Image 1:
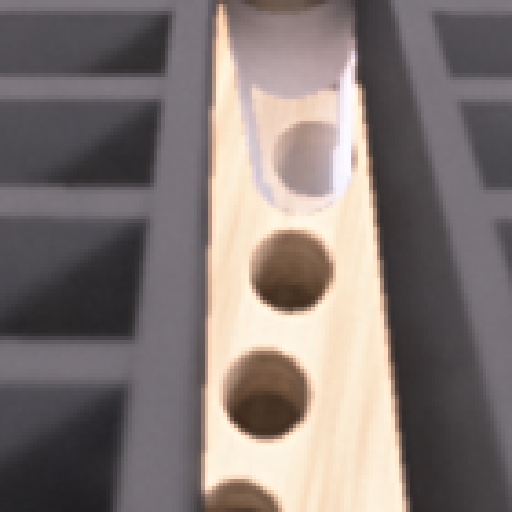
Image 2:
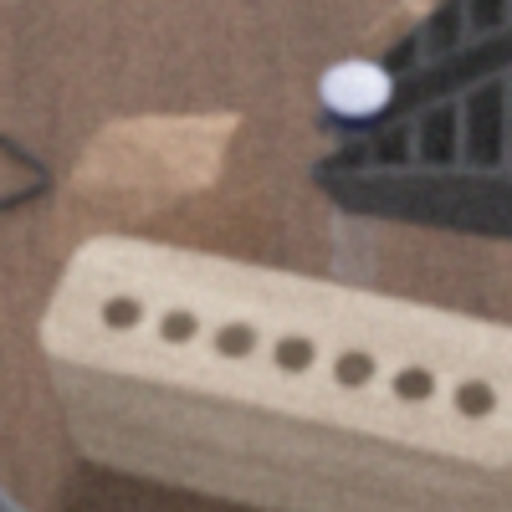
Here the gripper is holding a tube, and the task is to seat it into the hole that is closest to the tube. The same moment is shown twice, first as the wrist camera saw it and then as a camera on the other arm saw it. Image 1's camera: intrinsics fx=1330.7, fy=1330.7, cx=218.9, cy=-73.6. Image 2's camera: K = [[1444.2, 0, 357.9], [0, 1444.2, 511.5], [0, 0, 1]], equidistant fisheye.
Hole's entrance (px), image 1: (290, 269)
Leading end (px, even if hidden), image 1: (300, 169)
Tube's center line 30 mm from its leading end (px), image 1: (291, 29)
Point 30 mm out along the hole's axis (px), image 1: (293, 184)
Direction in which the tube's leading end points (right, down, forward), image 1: [0.08, 0.51, 0.86]
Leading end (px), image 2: (357, 270)
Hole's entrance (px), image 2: (353, 368)
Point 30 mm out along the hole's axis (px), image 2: (353, 292)
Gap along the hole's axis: 37.0 mm
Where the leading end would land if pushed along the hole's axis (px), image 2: (358, 366)
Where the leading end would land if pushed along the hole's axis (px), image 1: (295, 277)

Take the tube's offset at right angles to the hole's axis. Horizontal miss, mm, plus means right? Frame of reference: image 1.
0.7 mm

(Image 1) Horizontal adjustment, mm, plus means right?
-0.7 mm

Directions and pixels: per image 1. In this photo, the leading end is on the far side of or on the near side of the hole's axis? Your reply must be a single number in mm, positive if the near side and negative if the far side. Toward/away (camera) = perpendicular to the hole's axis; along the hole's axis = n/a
0.9

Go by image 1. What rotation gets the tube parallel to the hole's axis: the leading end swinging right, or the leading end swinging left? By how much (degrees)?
Left, 2°

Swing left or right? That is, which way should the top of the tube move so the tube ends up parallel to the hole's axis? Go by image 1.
Right

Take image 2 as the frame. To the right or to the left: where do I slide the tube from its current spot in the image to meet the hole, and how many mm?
To the left, 1.0 mm

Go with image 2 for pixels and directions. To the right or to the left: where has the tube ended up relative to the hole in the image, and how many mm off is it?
To the right, 1.0 mm

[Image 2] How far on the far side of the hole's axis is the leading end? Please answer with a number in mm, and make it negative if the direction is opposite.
0.5

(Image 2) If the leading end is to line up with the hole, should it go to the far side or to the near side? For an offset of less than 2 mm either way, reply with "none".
none
